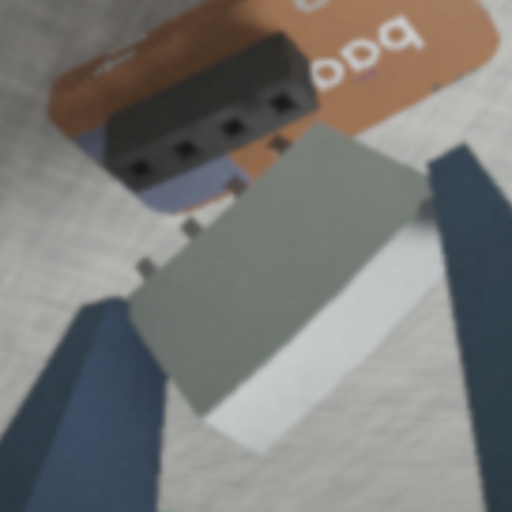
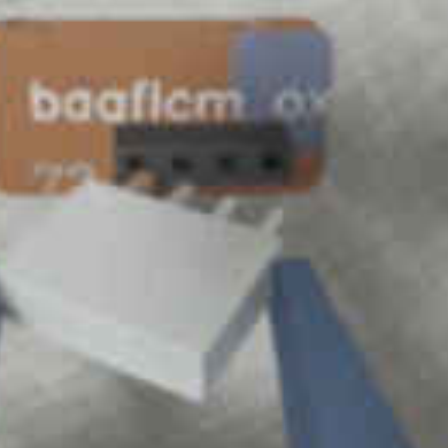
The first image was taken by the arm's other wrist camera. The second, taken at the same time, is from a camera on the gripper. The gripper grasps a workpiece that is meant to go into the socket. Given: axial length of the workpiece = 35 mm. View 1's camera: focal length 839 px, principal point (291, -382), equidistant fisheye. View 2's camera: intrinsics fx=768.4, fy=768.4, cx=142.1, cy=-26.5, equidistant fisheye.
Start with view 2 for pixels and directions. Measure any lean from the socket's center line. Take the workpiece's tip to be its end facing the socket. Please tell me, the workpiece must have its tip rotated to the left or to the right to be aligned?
To the left.
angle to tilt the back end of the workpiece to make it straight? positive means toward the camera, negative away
+3°
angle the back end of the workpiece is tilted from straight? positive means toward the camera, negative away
-3°
